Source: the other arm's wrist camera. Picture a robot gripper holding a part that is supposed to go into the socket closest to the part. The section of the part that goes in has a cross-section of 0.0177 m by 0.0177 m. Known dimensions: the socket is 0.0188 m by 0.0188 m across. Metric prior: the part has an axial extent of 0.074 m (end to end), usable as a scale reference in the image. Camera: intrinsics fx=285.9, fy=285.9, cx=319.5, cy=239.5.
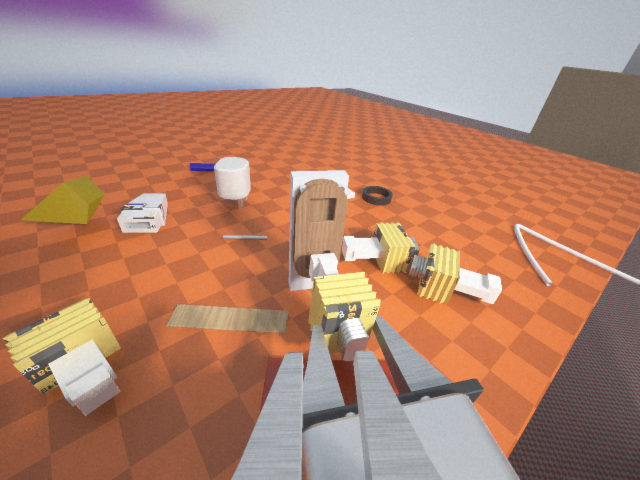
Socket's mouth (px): x=317, y=260
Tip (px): x=321, y=262
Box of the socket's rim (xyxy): [305, 250, 330, 270]
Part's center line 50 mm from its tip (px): x=342, y=315
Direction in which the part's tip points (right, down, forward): [-0.26, -0.58, 0.77]
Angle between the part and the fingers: 2 degrees
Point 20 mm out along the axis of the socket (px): x=323, y=278
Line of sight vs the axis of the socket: 42 degrees
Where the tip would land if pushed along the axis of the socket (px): x=317, y=253
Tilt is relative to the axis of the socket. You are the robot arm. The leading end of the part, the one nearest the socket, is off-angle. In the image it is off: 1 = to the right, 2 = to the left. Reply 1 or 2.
2
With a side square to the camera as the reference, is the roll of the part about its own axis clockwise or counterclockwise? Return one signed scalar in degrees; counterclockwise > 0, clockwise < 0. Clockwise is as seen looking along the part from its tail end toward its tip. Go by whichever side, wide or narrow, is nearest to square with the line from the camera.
-23
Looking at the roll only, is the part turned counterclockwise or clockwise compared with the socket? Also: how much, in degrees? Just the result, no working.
Clockwise, 2 degrees
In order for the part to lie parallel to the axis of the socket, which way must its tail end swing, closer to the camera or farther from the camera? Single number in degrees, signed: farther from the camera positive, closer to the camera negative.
-1
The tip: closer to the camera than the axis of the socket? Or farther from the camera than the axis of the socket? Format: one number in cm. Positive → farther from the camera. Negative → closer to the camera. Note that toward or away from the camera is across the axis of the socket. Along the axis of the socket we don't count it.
-0.73
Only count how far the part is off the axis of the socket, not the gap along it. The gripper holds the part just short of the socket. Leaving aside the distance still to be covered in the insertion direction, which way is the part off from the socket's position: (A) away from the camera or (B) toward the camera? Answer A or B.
B
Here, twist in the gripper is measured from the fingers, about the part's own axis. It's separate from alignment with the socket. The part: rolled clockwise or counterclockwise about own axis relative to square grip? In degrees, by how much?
Clockwise, 2 degrees
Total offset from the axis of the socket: 0.76 cm
